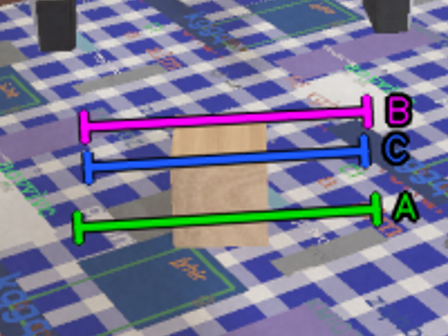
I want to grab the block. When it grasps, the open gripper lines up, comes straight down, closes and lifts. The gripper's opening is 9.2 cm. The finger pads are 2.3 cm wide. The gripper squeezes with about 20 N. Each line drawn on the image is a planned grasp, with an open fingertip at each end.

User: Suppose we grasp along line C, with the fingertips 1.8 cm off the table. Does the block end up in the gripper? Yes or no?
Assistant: Yes
